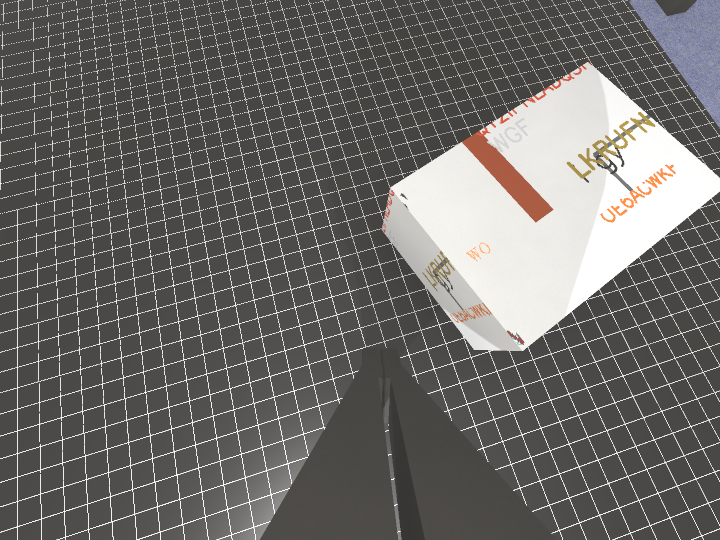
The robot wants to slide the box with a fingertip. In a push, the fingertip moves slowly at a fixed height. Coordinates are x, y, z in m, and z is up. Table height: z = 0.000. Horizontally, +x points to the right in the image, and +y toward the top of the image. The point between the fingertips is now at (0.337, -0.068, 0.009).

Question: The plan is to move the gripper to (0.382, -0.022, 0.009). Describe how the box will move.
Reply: It slides along with almost no turn.
